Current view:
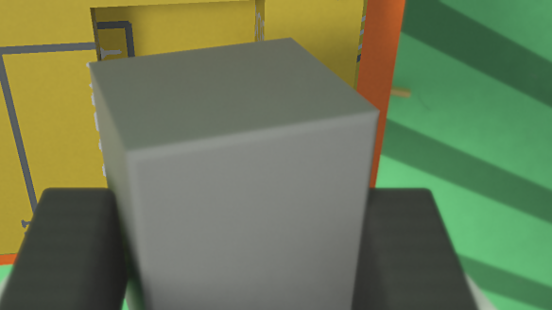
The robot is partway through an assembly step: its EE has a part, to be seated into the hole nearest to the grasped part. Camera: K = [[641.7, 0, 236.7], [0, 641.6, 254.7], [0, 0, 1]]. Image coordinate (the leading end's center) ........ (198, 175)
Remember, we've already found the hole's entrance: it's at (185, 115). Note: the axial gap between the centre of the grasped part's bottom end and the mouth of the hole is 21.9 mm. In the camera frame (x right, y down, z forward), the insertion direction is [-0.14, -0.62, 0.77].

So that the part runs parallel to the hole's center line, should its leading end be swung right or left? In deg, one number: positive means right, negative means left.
11

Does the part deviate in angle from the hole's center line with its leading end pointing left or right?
left

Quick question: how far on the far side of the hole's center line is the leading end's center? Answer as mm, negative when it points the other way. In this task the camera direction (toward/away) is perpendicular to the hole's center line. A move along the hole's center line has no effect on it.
-2

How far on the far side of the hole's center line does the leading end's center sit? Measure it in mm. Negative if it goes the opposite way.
-2

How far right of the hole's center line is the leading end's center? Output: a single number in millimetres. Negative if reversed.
1

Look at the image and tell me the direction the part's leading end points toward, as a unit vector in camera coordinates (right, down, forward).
[-0.32, -0.57, 0.75]

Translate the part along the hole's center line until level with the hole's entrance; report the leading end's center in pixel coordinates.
(186, 105)

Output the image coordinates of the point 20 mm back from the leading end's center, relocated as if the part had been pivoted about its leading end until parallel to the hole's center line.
(215, 268)
